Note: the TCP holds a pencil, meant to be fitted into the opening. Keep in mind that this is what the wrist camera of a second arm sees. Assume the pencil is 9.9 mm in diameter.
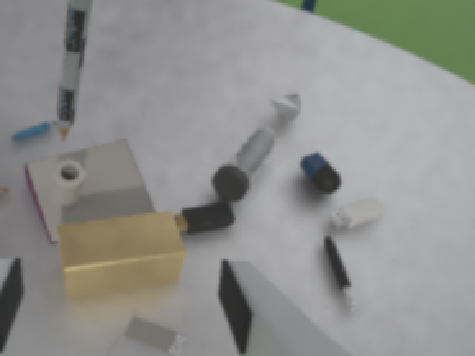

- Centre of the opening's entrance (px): [69, 172]
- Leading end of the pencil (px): [62, 141]
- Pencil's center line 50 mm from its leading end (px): [69, 83]
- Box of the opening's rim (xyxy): [60, 164, 78, 180]
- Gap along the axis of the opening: 20.2 mm
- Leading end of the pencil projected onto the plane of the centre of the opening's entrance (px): [60, 158]
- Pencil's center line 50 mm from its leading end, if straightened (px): [69, 88]
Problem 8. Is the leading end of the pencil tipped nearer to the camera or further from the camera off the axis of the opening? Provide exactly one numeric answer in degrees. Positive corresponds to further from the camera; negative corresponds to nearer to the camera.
-4
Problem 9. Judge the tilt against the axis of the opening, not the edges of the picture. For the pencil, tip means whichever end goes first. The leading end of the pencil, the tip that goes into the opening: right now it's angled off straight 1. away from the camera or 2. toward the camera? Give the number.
2
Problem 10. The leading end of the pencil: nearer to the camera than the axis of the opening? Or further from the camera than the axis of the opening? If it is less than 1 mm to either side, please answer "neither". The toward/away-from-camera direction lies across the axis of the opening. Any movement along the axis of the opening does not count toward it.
Further
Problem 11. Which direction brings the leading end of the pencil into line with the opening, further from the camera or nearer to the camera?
Nearer
